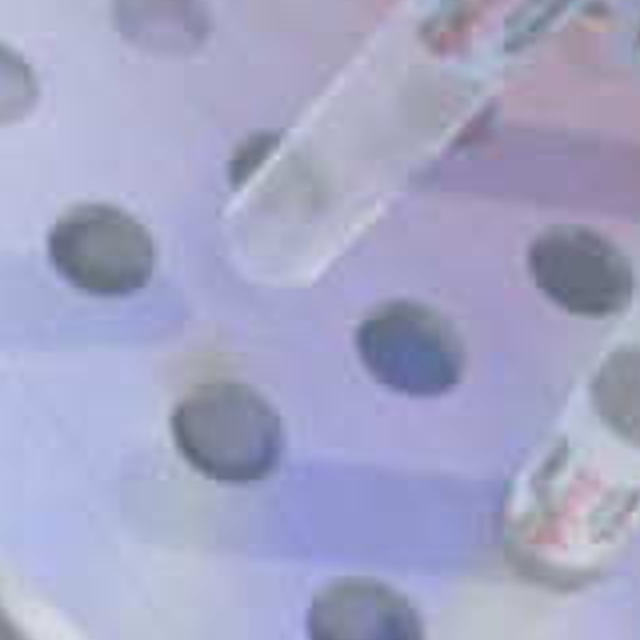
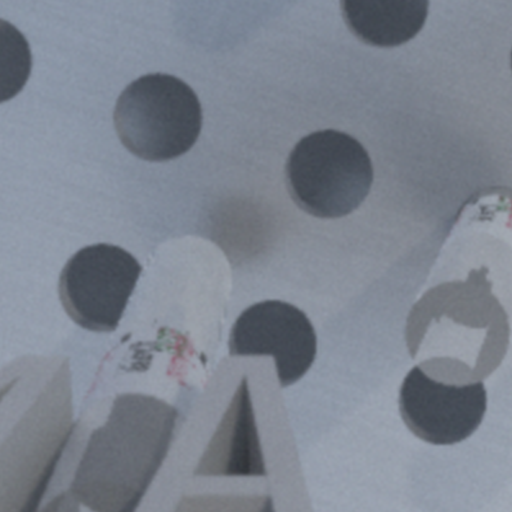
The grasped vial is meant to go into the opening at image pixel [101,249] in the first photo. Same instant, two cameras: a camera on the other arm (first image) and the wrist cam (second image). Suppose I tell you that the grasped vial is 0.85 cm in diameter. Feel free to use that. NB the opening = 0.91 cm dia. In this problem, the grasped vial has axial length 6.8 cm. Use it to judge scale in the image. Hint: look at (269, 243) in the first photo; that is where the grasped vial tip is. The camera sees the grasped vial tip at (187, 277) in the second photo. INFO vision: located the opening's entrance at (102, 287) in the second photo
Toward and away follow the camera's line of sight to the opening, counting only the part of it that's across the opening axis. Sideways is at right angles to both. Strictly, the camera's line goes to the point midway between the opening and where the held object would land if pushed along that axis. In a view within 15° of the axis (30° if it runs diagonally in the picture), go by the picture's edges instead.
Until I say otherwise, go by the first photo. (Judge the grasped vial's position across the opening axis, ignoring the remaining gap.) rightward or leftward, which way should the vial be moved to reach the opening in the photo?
leftward

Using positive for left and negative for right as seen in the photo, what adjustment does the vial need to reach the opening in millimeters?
+11.8 mm

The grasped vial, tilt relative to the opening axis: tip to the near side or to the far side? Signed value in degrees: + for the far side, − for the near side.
3

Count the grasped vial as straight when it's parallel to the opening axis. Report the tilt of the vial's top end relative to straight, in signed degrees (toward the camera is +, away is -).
+3°

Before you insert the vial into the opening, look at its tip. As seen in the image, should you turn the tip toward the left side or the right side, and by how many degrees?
The right side, 10 degrees

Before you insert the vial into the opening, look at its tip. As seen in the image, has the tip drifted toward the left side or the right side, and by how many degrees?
The left side, 10 degrees

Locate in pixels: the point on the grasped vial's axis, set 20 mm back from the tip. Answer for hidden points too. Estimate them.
(380, 122)

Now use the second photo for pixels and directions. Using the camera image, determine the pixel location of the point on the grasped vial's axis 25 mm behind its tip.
(164, 349)

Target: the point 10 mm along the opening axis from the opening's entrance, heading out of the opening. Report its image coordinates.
(69, 314)

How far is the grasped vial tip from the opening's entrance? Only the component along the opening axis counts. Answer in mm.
10.1 mm

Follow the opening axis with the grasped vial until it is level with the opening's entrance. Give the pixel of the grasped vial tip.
(213, 253)

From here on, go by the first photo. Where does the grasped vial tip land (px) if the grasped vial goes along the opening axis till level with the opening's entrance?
(236, 312)

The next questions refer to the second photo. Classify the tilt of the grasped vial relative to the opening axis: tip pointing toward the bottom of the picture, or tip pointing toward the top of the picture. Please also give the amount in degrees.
0 degrees
